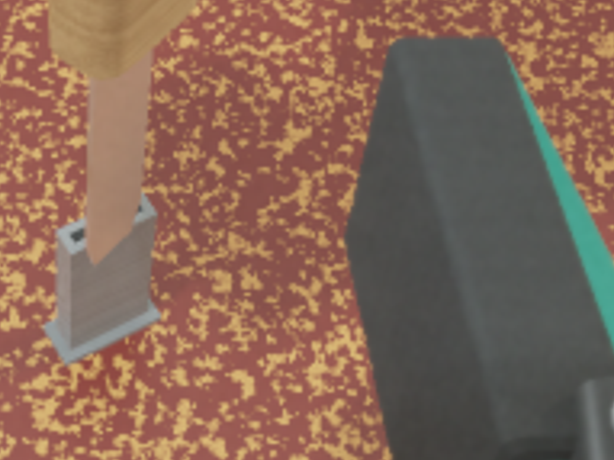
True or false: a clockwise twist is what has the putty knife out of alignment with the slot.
False
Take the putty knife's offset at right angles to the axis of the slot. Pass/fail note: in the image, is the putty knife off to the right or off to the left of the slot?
Off to the right
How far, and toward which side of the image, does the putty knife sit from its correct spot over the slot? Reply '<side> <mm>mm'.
right 1.1mm
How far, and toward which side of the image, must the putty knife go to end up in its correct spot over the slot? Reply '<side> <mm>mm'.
left 1.1mm
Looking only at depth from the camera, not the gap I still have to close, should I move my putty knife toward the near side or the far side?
Toward the far side.
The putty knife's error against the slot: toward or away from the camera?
Toward
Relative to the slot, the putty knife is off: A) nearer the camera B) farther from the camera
A
